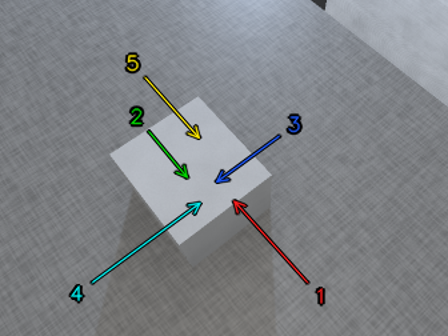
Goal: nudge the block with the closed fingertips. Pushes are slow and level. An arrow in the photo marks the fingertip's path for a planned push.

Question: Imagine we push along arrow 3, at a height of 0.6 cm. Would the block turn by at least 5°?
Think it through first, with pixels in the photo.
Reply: The push goes from [279, 136] to [217, 181].
In the photo, it goes mostly left.
The center of mass is at [195, 182]. Projected to the push's height, it's at [199, 193].
The push's line passes through the center of mass.
Pushing left, through the center of mass, slides it with almost no turn.
Answer: No.
